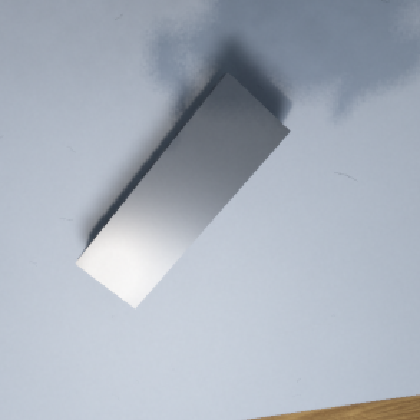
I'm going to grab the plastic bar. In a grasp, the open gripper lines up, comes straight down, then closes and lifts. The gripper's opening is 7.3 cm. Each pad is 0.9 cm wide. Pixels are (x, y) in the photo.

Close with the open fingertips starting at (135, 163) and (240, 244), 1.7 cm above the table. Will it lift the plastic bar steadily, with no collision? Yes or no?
Yes
